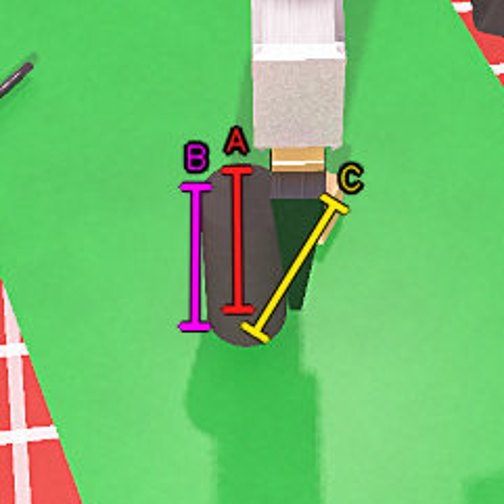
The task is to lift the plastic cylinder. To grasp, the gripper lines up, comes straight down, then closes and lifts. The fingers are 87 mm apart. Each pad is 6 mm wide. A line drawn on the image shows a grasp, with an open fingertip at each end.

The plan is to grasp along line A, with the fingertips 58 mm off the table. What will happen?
It's held firmly, and lifts cleanly.
